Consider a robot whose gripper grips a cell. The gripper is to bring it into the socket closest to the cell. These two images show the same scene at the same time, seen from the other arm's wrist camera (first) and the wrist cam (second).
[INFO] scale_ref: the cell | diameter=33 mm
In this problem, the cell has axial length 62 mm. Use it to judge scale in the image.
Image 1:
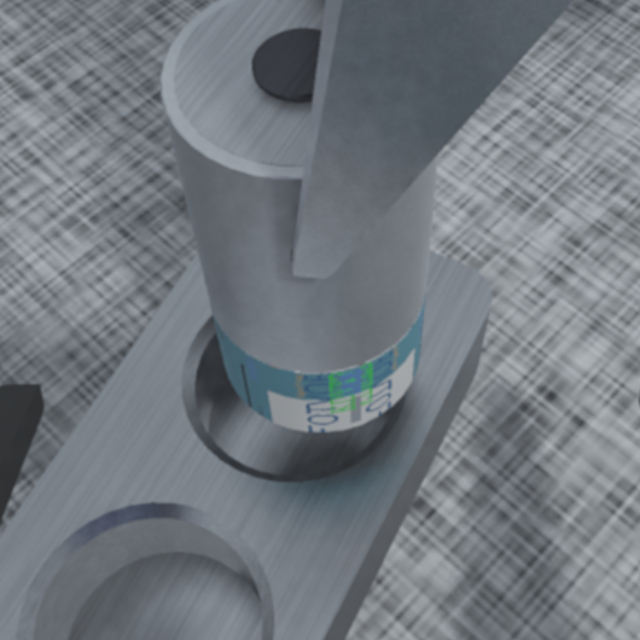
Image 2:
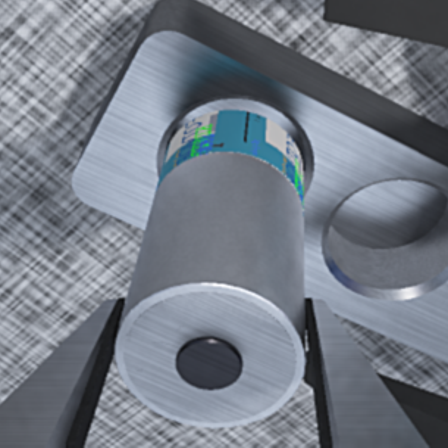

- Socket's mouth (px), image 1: (294, 375)
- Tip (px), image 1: (321, 344)
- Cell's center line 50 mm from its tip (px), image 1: (306, 135)
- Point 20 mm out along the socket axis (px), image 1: (286, 317)
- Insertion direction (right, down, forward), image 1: [0.02, 0.51, 0.86]
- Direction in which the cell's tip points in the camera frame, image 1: [0.02, 0.55, 0.84]
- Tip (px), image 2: (233, 170)
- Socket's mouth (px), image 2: (235, 165)
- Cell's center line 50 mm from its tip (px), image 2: (215, 316)
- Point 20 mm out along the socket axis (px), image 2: (233, 211)
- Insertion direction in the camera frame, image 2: [0.00, -0.45, 0.89]
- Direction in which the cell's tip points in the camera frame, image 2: [0.04, -0.45, 0.89]
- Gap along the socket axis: 10.5 mm
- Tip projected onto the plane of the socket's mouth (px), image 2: (234, 147)
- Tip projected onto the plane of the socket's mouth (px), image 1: (324, 373)

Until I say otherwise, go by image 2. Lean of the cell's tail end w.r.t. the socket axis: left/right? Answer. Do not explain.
Left

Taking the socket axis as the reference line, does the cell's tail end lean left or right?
Left

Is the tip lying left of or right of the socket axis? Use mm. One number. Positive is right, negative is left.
-0.5

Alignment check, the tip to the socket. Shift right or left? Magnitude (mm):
Right, 0.5 mm

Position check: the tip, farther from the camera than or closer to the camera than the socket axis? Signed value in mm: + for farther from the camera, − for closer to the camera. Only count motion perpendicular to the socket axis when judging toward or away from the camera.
-5.2

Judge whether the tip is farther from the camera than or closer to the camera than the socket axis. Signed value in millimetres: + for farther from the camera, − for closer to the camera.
-5.2
